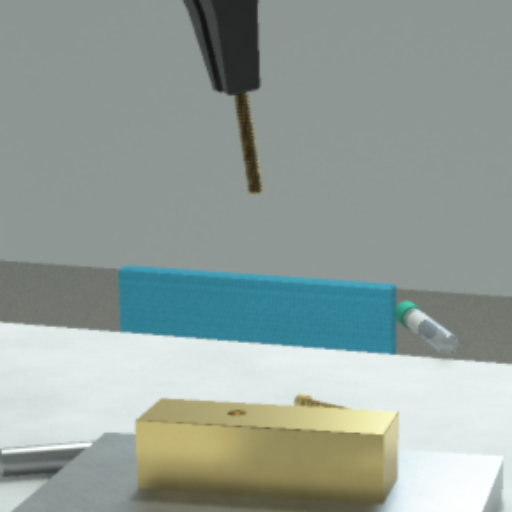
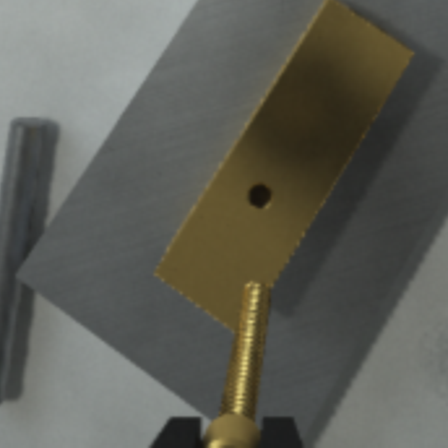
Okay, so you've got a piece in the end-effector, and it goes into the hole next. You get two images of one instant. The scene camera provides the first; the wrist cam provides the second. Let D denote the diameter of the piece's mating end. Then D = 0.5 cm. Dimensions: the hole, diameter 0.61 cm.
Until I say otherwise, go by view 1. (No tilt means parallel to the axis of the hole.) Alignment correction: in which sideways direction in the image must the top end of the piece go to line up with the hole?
Right
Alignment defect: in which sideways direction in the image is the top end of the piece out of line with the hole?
Left
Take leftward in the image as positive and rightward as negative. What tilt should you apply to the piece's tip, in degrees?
8°
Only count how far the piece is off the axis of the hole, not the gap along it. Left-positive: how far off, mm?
-7.6 mm
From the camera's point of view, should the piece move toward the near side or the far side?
Toward the far side.
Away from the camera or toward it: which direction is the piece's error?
Toward the camera.
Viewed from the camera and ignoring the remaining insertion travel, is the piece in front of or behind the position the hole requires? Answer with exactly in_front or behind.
in_front
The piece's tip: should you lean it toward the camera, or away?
toward
